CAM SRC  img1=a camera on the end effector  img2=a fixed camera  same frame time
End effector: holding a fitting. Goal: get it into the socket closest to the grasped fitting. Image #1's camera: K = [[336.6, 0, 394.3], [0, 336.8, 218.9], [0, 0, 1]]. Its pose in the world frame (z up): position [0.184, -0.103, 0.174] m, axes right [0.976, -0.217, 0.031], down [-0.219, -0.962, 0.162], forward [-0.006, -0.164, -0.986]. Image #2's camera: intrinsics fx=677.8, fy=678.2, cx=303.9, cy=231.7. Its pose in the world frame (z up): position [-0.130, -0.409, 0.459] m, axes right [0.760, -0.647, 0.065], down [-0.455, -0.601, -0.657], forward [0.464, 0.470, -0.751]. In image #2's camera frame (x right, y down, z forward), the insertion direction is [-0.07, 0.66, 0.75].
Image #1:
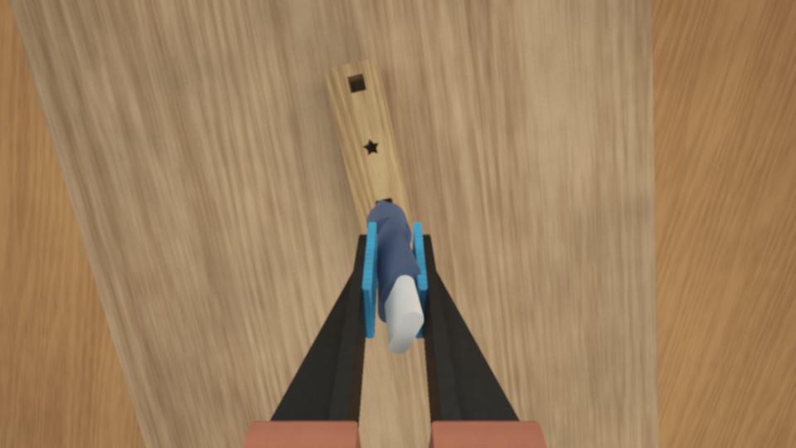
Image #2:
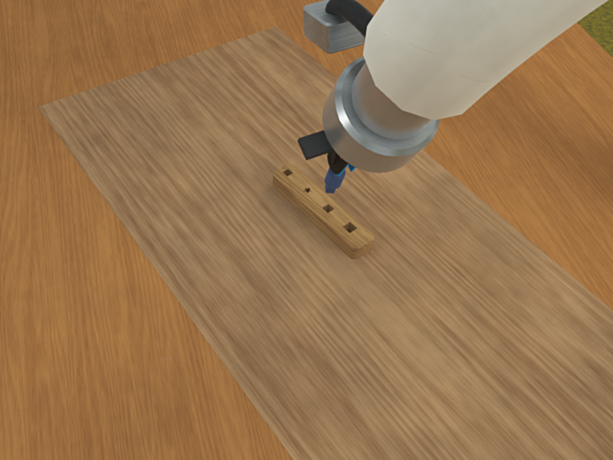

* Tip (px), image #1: (384, 210)
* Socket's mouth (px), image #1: (385, 207)
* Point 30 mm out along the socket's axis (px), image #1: (385, 217)
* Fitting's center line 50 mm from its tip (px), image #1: (395, 273)
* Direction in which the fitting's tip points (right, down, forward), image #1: [-0.09, -0.36, 0.93]
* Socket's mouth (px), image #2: (328, 208)
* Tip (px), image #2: (329, 189)
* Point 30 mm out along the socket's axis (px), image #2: (331, 184)
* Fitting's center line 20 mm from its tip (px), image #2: (335, 176)
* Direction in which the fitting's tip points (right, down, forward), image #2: [-0.21, 0.52, 0.83]
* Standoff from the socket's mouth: 22.5 mm
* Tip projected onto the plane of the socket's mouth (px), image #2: (327, 207)
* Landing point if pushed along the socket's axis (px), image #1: (384, 204)

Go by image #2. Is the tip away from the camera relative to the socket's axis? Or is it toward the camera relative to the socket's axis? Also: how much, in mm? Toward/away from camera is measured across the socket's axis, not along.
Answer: Away, 1.2 mm

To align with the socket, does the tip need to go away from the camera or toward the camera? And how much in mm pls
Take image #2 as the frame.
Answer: Toward, 1.2 mm

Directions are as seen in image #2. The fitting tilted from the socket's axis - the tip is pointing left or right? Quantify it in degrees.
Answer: Left, 10°

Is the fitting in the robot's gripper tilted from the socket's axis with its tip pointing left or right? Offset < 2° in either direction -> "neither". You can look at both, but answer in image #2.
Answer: Left

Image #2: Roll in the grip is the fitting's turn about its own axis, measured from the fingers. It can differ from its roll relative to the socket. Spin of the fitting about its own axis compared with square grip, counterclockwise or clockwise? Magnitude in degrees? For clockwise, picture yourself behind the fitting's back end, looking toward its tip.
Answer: Clockwise, 24°

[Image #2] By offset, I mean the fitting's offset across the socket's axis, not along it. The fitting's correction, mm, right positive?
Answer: 1.2 mm

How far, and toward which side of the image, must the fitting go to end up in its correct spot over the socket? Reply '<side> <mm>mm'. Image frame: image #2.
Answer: right 1.2mm

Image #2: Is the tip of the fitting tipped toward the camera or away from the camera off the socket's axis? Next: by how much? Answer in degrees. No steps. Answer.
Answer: Away, 8°

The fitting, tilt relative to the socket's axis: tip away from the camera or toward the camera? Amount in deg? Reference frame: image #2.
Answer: Away, 8°

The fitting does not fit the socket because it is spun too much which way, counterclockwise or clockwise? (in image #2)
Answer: clockwise

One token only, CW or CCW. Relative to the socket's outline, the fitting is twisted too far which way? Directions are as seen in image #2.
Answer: CW
